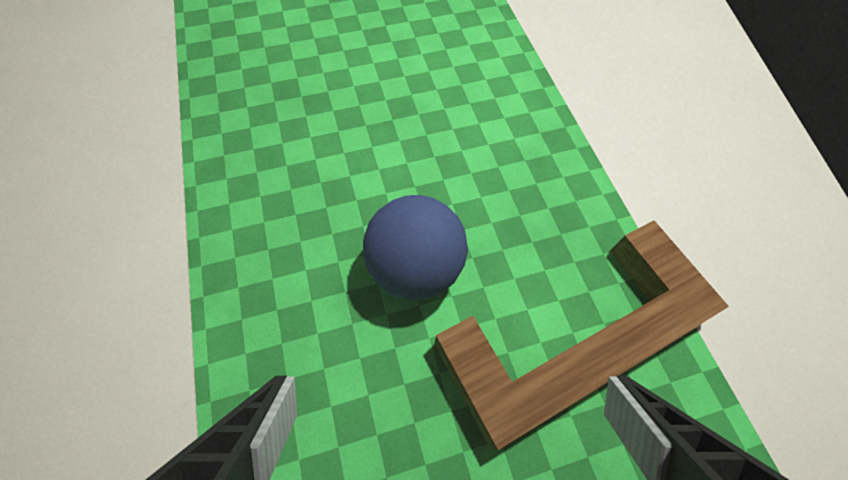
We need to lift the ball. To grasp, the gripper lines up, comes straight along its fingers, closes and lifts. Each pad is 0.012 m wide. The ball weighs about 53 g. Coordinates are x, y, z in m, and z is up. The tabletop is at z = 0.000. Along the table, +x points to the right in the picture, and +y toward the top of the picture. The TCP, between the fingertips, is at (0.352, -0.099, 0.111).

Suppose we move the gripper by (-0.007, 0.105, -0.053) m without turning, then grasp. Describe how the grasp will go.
The fingers miss it, and close on air.

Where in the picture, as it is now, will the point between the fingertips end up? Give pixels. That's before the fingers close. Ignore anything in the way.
(423, 179)

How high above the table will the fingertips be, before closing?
0.058 m
